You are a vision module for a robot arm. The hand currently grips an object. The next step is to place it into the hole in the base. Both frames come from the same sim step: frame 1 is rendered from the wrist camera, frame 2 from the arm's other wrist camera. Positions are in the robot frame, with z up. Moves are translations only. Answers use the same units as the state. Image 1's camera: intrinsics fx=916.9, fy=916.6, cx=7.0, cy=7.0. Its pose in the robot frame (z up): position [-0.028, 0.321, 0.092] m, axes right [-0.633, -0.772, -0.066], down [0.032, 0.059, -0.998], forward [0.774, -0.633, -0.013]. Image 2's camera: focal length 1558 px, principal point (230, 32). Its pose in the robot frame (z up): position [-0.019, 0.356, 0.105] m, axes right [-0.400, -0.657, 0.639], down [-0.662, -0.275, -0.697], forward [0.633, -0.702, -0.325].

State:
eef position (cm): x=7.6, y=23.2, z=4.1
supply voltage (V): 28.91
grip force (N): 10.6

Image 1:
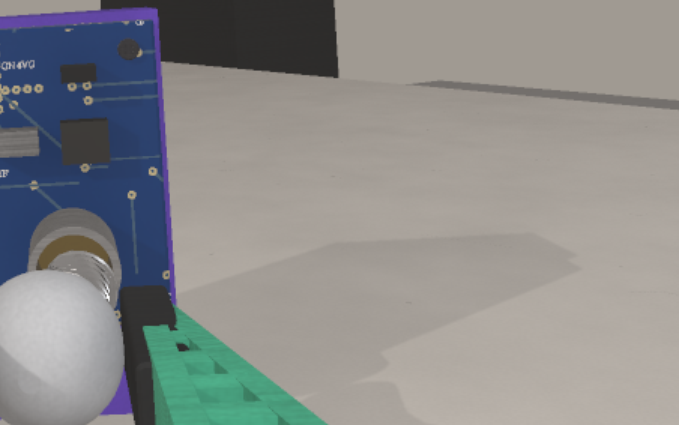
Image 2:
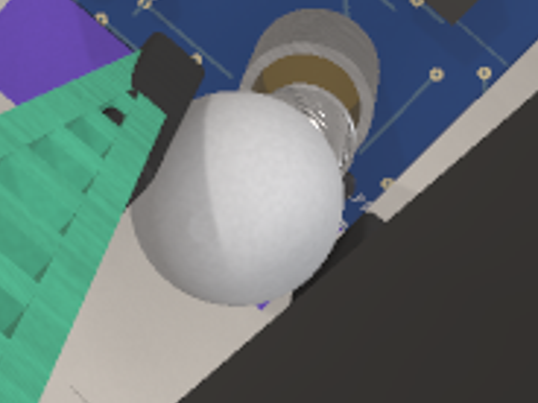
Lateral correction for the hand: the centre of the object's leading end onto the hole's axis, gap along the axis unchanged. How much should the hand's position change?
x=0.1, y=0.1, z=0.0
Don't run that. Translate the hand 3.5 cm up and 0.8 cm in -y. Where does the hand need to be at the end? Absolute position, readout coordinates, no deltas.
x=7.6, y=22.4, z=7.6
